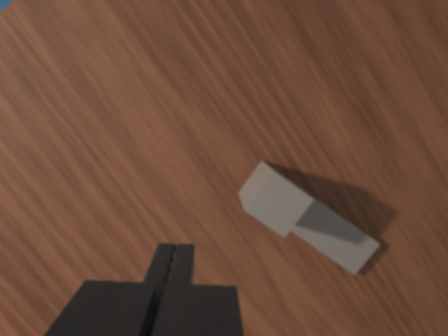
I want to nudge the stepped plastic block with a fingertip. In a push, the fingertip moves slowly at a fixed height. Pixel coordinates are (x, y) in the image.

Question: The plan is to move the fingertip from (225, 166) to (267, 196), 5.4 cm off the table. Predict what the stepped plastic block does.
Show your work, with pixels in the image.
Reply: In the image, it goes mostly right.
The center of mass is at (288, 206). Projected to the push's height, it's at (296, 216).
The push's line passes through the center of mass.
Pushing right, through the center of mass, slides it with almost no turn.
Answer: It slides along with almost no turn.
